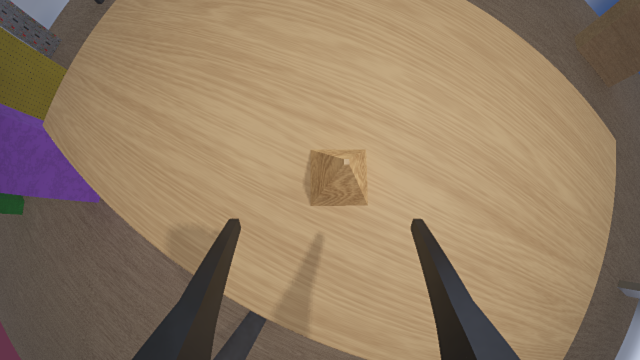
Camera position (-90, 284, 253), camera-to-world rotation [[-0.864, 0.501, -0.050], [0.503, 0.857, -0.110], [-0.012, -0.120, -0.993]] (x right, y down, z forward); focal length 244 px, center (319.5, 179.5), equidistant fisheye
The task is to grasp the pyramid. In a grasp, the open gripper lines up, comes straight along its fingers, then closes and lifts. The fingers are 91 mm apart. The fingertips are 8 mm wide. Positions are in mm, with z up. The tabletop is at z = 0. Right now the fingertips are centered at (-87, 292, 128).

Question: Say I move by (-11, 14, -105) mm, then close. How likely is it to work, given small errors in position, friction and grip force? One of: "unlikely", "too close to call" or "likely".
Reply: unlikely

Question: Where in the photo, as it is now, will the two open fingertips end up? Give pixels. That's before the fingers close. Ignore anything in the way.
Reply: (293, 224) and (388, 223)

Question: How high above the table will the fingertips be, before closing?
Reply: 23 mm
